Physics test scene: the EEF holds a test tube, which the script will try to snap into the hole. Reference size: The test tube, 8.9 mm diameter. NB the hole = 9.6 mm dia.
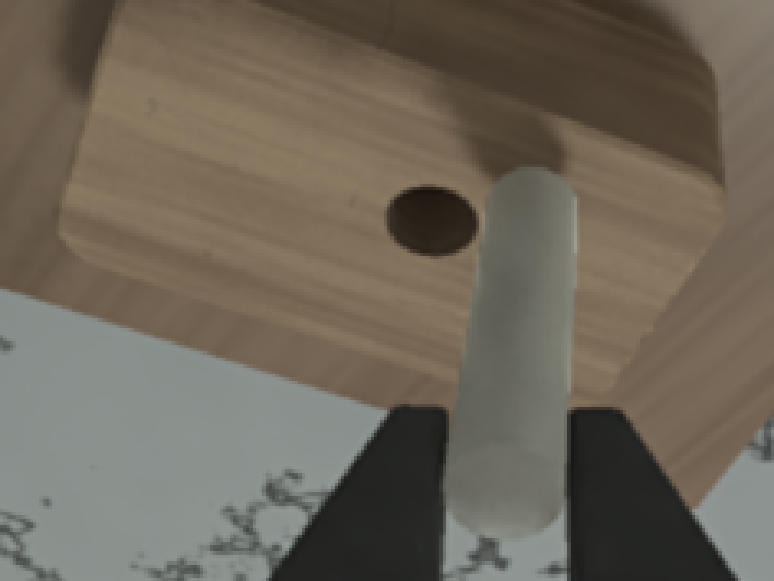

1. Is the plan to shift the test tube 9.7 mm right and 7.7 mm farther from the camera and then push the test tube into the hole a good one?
Not yet. That move goes the wrong way. Tilt the test tube's rear end 11° farther from the camera, pivoting on its tip. Move the test tube 9.7 mm left and 7.7 mm farther from the camera. Then slide it straight in.
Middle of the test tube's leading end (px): [532, 203]
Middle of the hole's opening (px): [431, 222]
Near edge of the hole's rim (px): [434, 186]
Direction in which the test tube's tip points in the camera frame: [0.06, -0.49, 0.87]
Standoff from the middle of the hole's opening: 4.5 mm
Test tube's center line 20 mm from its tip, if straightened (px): [522, 352]
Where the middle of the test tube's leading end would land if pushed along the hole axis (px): [534, 174]
